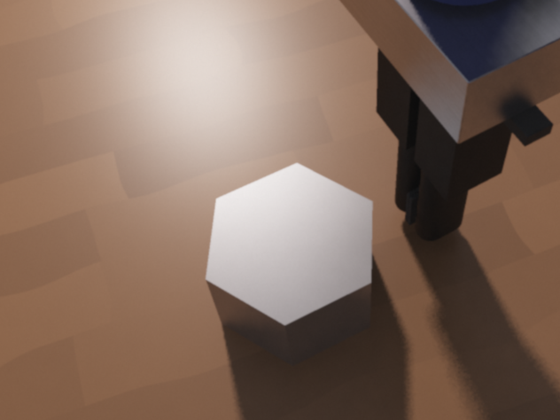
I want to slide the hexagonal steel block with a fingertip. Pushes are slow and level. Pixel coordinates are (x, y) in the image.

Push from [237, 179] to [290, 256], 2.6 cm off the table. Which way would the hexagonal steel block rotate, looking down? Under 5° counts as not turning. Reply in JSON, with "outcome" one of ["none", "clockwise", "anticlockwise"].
{"outcome": "none"}
